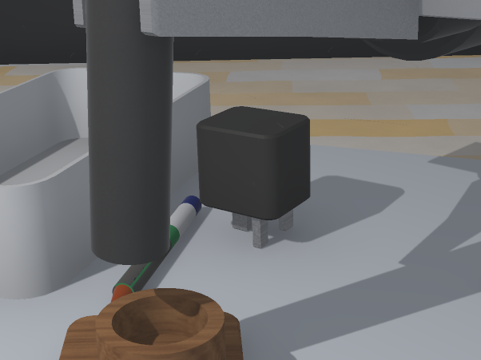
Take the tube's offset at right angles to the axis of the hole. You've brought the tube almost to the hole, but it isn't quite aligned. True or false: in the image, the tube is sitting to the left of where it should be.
True

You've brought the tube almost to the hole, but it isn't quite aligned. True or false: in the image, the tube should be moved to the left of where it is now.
False

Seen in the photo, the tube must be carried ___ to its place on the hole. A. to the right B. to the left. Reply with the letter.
A

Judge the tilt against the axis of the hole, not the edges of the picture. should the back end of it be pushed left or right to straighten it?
left

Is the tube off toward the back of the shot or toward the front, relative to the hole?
Toward the back

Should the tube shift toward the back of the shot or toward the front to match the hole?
Toward the front

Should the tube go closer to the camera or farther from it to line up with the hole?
Closer

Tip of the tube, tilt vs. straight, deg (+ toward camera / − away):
-4.4°
